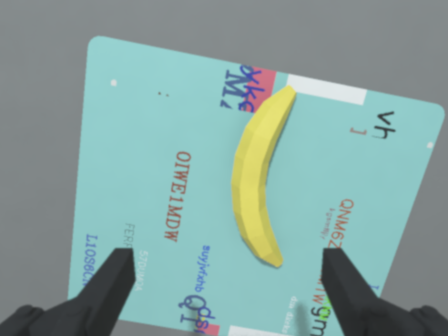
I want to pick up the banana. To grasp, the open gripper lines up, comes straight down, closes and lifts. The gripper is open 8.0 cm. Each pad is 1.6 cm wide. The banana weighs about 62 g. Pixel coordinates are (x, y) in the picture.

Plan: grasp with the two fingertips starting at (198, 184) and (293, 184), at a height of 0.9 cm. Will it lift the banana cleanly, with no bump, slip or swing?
Yes
